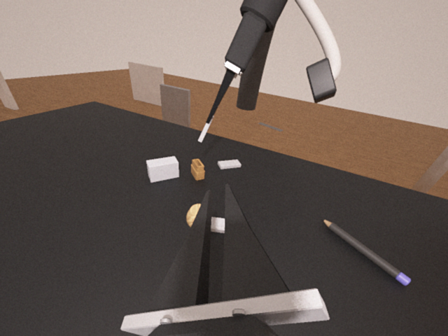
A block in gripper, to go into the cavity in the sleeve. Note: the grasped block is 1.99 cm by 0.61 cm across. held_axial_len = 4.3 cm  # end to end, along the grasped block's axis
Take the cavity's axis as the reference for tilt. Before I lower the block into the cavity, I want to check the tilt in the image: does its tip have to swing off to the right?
Yes
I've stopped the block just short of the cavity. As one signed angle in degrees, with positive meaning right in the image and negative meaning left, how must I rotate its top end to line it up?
-22°
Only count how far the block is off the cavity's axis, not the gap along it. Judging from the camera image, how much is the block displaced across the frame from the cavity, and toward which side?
3.0 mm toward the right
